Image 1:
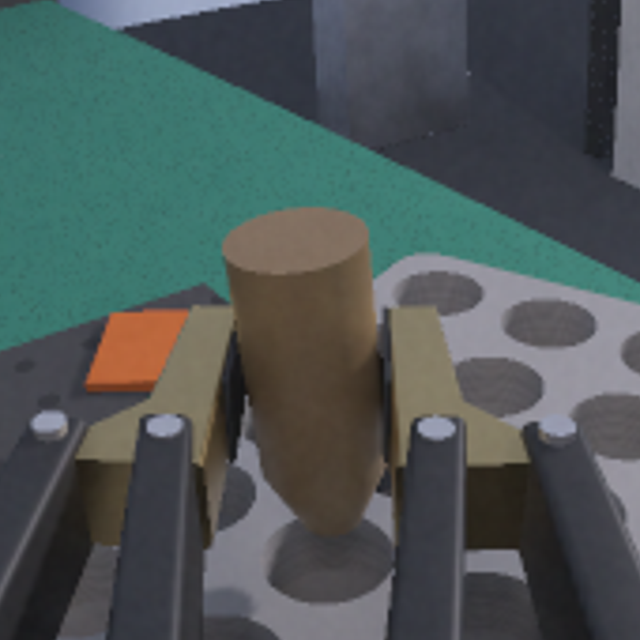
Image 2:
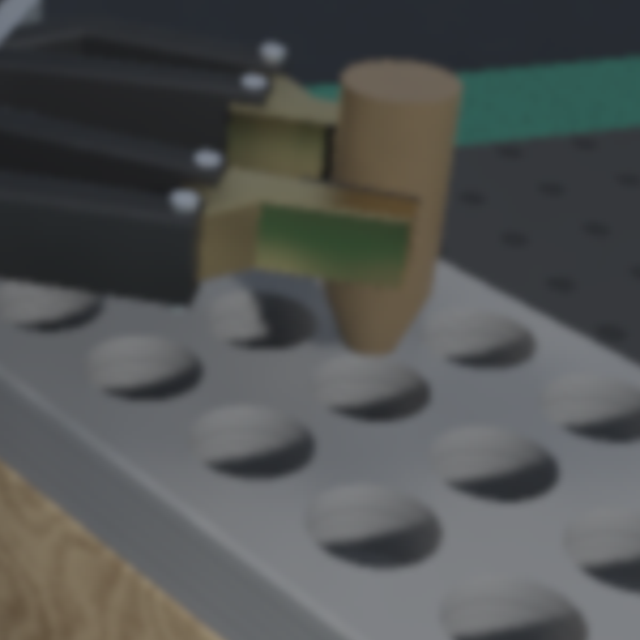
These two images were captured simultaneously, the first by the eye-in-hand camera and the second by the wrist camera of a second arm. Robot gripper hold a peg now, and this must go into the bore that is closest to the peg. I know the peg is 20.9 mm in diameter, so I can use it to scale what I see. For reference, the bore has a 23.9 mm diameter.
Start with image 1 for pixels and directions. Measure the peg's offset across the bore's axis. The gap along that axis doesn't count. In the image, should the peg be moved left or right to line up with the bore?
Left
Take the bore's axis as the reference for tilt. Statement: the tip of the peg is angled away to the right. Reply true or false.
true
